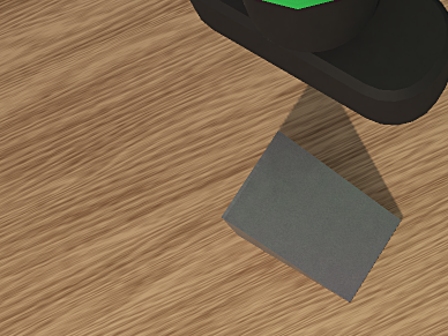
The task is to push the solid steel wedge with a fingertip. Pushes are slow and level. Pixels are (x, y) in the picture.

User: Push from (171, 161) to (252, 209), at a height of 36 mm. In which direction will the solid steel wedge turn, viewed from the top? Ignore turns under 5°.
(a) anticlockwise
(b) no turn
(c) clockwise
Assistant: a
